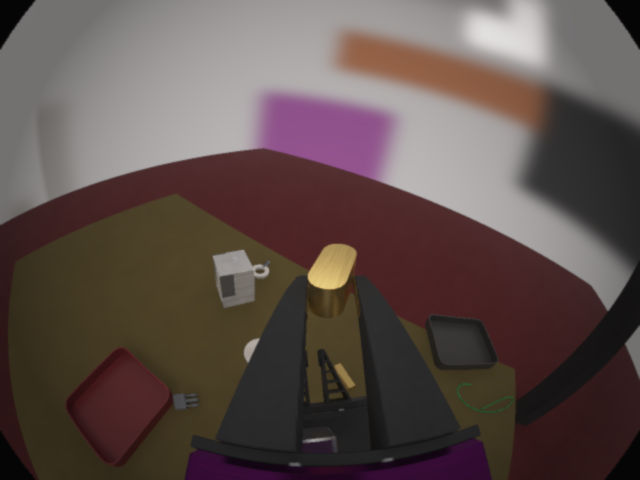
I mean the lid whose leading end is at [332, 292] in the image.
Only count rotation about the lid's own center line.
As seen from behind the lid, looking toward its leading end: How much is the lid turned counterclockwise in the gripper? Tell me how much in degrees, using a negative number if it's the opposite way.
-19.1
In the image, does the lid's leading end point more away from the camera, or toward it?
Away
